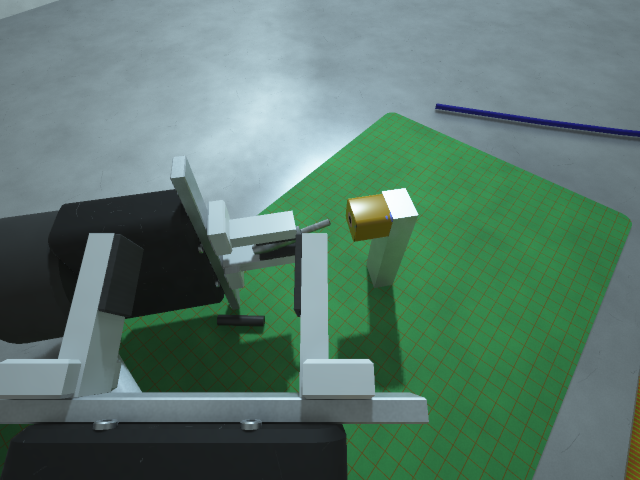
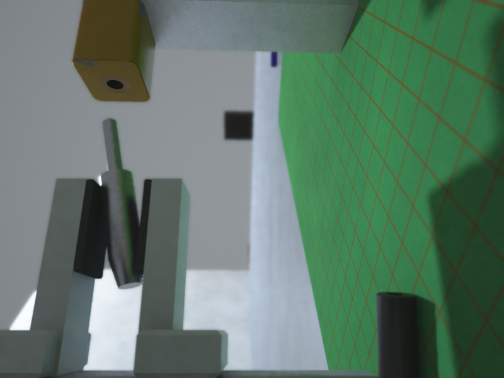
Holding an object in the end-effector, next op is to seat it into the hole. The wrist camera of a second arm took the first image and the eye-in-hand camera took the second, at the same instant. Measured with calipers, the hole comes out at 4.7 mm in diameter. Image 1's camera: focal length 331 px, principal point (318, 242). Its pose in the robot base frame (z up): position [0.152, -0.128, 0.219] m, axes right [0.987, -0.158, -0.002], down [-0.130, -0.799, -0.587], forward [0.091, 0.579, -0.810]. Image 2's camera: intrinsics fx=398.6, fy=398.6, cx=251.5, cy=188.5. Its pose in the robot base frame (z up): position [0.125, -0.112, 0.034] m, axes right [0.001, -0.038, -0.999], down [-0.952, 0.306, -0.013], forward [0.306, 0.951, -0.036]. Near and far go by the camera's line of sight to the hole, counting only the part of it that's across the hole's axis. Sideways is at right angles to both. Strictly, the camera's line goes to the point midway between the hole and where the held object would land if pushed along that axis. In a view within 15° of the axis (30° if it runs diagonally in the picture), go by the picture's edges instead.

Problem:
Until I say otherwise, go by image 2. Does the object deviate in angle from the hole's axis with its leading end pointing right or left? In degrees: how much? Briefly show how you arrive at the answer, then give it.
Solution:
Leading end at (109, 121)
30 mm back along its center line: (121, 218)
If it were straight, that would be at (95, 223)
The difference has a component of 25.0 px right
At about 4.13 px/mm, that's 25.0 / 4.13 = 6.1 mm
Its rear end leans asin(6.1 / 30) = 12° that way, so its leading end points left
=> Left, 12 deg
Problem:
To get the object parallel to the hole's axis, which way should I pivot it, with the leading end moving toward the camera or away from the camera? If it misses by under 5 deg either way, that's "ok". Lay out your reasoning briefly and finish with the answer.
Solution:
If it were straight, the object would be seen about 63° from end-on
It's seen about 55° from end-on
Its rear end leans 63 - 55 = 8° toward the camera, so its leading end points away from the camera
=> Toward
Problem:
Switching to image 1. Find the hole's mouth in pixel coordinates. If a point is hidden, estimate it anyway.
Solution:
(350, 219)
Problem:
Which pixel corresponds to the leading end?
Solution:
(330, 221)
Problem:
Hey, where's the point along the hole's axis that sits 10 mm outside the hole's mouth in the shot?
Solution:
(333, 222)
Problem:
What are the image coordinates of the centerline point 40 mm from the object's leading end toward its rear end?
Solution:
(265, 245)
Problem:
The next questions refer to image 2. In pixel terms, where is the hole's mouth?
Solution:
(115, 84)
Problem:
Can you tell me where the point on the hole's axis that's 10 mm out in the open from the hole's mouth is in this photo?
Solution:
(111, 114)
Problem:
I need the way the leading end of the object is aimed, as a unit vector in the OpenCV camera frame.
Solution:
[-0.24, -0.89, 0.39]
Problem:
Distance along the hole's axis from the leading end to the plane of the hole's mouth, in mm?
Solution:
11.9 mm
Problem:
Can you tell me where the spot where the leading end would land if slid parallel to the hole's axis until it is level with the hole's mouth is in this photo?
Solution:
(114, 85)
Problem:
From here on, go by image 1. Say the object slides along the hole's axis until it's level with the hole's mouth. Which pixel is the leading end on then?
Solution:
(350, 218)
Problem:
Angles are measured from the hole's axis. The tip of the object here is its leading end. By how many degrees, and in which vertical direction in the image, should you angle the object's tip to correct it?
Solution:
12° down
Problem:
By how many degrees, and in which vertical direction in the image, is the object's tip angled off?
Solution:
12° up
